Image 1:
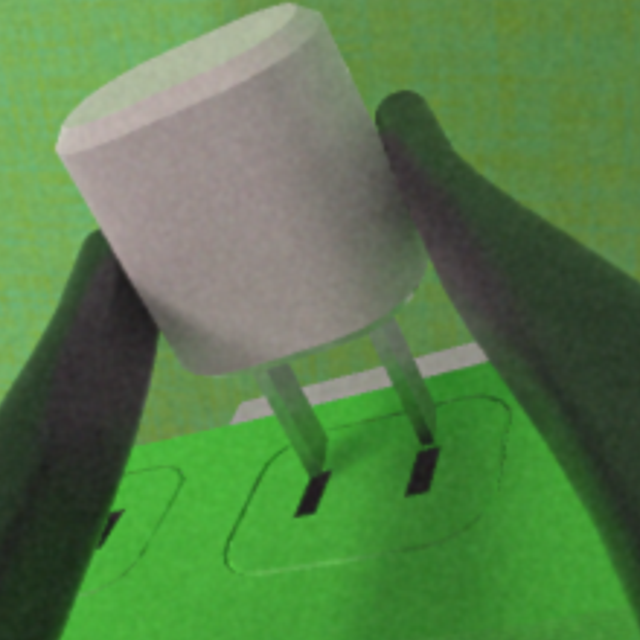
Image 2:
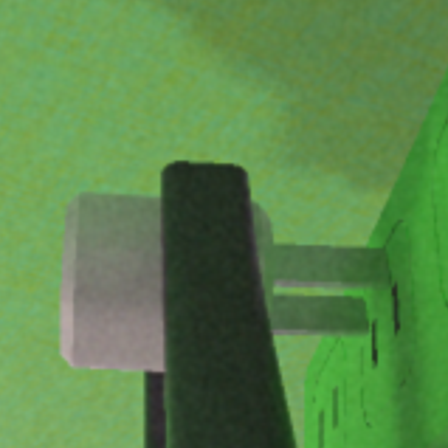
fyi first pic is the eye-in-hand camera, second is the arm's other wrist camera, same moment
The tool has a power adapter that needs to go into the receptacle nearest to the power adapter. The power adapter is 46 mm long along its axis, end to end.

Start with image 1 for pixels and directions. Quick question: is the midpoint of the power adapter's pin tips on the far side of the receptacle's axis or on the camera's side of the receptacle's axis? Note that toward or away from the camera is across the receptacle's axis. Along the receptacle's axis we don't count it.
Far side
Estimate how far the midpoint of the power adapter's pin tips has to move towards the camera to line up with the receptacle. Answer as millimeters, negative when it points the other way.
+4.8
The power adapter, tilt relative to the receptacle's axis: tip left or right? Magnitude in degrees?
Right, 0.1°
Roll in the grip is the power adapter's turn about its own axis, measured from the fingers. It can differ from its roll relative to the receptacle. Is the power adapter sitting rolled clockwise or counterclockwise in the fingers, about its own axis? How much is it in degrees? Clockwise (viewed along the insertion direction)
Clockwise, 9.3°
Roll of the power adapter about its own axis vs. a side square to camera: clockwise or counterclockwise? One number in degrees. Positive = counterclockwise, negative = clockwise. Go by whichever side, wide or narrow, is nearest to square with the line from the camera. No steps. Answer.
-19.2
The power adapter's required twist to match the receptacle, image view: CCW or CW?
CW
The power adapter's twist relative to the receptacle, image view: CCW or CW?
CCW
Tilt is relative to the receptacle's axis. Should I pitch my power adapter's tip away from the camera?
No.
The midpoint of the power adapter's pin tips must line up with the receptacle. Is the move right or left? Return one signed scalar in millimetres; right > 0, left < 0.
-2.5
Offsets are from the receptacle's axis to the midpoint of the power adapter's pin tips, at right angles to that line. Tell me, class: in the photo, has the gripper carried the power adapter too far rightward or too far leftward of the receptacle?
It has carried it too far rightward.
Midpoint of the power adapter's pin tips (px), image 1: [374, 445]
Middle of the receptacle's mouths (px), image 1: [366, 482]
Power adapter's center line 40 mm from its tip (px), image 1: [206, 117]
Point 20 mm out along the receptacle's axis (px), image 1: [285, 324]
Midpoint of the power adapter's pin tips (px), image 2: [377, 293]
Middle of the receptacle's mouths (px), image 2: [384, 326]
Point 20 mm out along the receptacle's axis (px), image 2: [247, 318]
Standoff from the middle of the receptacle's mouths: 0.8 mm
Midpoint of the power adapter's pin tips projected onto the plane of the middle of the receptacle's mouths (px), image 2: [382, 293]
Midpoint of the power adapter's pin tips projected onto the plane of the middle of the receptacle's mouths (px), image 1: [377, 451]
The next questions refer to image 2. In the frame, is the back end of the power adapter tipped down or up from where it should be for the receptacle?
down
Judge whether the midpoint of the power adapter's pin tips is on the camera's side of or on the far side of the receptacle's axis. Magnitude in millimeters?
Far side, 2.4 mm
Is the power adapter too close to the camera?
No.
